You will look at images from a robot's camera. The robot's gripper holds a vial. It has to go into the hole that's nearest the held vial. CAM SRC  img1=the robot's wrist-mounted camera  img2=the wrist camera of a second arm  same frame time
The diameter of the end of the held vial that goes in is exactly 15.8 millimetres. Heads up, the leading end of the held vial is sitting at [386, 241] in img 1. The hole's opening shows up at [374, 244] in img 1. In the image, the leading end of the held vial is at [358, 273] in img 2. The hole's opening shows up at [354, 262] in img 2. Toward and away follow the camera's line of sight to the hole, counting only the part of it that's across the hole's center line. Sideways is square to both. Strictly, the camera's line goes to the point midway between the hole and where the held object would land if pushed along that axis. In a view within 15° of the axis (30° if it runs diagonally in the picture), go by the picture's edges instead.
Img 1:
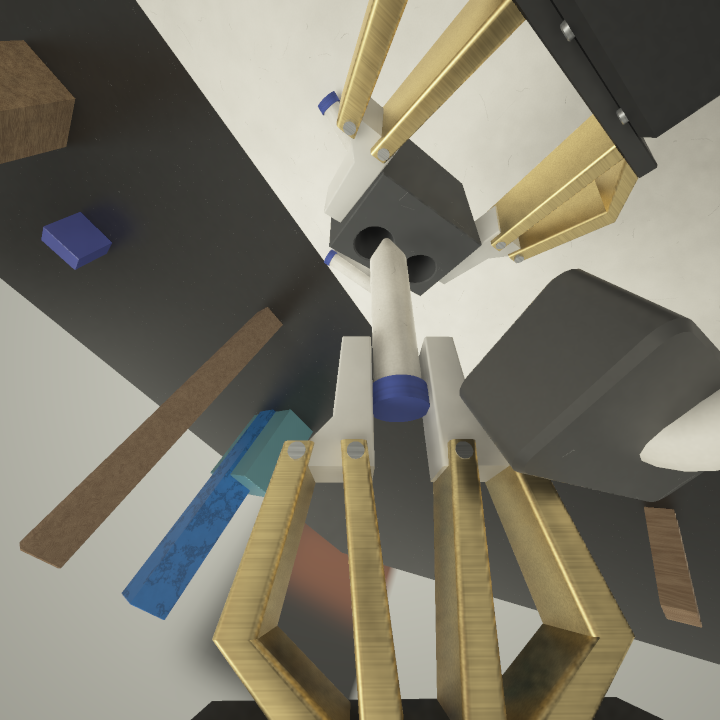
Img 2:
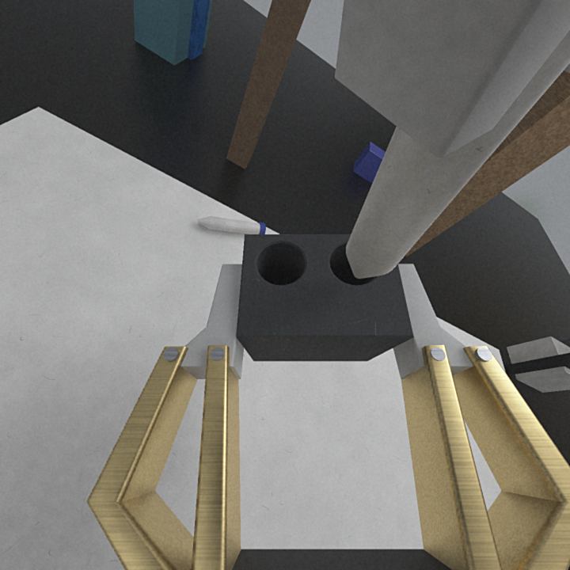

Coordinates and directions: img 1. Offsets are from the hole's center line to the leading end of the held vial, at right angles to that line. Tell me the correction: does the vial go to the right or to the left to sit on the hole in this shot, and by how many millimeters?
To the left, 6 millimeters
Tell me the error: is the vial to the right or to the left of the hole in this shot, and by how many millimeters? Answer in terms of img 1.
To the right, 6 millimeters
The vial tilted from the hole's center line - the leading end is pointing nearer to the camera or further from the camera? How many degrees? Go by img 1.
Further, 1°
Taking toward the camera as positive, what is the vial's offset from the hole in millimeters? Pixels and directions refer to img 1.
6 mm
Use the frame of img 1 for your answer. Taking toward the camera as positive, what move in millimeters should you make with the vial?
-6 mm
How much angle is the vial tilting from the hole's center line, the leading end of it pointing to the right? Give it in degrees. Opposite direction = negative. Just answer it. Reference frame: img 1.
0
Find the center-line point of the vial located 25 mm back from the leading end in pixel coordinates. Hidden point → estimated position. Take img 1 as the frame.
[389, 279]
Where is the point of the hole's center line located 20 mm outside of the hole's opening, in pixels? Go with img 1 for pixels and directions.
[375, 273]
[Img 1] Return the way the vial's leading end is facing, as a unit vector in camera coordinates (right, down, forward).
[0.00, -0.83, 0.55]
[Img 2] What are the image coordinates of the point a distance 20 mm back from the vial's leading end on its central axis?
[378, 241]
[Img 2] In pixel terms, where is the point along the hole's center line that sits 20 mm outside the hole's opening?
[369, 230]
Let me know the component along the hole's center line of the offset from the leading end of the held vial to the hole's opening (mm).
6 mm
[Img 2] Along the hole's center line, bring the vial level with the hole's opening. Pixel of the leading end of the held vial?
[354, 281]
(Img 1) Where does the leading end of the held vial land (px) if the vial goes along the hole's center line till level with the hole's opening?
[385, 233]
